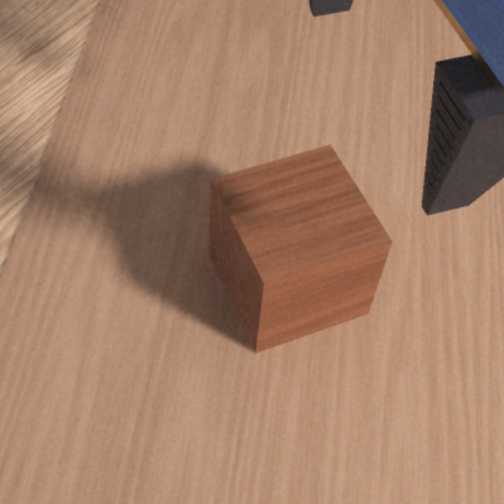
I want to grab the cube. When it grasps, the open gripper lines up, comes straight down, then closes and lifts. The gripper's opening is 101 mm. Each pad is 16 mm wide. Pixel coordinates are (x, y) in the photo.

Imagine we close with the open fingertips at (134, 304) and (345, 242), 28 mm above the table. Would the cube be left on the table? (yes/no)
yes
